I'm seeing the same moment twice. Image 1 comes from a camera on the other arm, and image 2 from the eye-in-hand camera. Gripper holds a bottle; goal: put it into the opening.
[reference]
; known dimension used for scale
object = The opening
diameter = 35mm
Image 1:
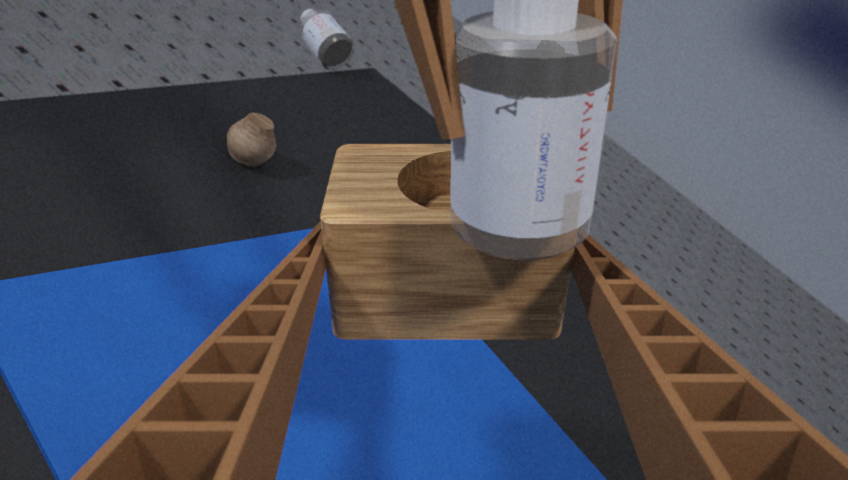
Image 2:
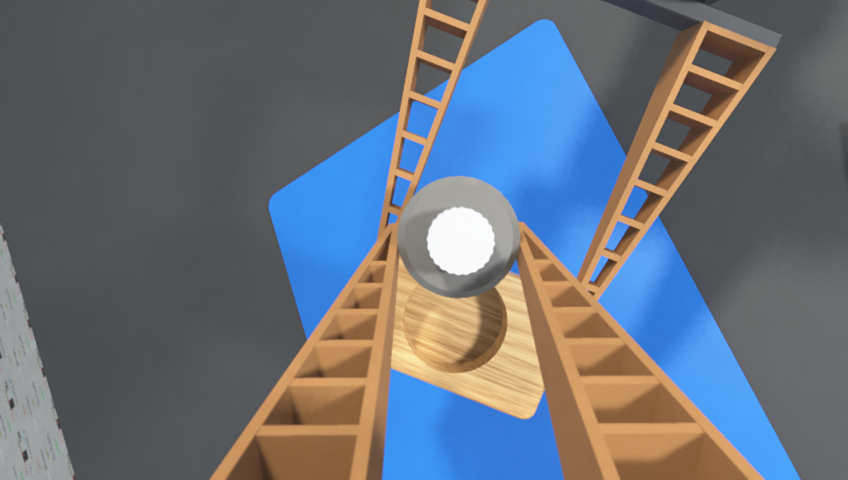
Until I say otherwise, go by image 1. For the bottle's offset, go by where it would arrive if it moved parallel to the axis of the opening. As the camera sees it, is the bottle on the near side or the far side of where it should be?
the near side

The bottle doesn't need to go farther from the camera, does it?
Yes, it does.

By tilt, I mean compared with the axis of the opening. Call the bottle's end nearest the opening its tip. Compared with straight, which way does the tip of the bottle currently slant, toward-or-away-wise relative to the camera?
Toward the camera

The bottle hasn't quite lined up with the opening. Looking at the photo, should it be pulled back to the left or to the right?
It should be pulled back to the left.

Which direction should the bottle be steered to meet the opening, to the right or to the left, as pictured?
It should be steered to the left.
